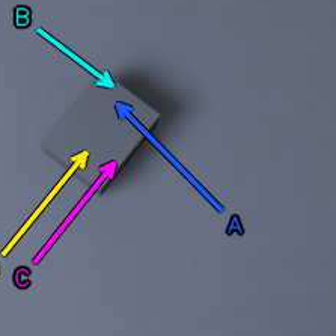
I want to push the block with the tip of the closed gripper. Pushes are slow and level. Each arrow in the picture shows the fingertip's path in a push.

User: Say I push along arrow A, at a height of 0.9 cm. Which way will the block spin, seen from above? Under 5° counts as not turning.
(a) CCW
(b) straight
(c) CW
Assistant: a
